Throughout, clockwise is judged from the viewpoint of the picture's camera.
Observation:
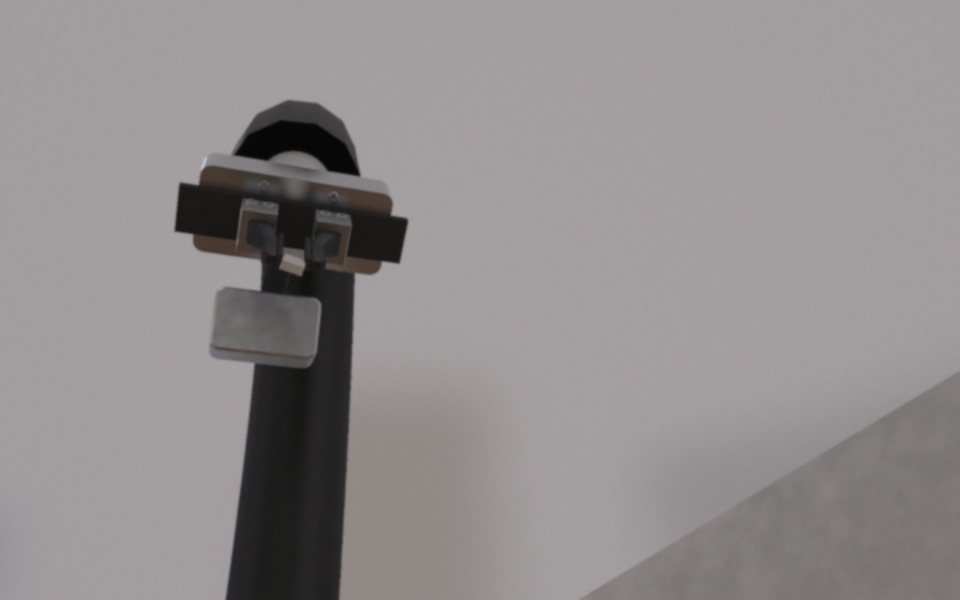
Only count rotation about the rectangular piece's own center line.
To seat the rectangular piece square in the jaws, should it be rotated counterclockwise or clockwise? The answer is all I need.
Counterclockwise

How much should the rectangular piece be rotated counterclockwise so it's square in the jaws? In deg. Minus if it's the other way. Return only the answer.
11.4
